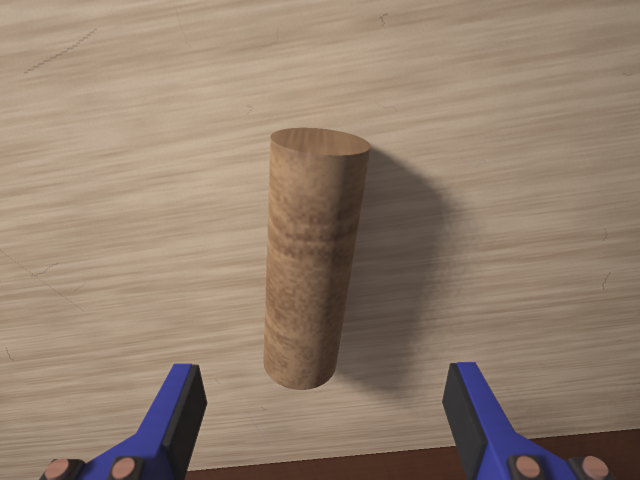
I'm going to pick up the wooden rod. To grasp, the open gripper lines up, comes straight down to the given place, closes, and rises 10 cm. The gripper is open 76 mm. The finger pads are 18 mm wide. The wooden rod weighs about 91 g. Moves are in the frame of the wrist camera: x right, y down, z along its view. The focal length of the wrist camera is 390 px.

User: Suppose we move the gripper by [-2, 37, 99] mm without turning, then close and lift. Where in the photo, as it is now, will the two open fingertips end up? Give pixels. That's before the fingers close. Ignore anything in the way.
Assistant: [253, 383] and [386, 382]

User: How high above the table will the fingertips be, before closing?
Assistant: 20 mm

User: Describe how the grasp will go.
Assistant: The fingers miss it, and close on air.

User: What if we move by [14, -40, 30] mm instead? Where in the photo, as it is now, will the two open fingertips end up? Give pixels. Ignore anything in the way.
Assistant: [261, 254] and [455, 253]

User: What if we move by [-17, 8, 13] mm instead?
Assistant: [164, 393] and [383, 392]

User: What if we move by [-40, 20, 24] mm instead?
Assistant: [116, 413] and [318, 412]
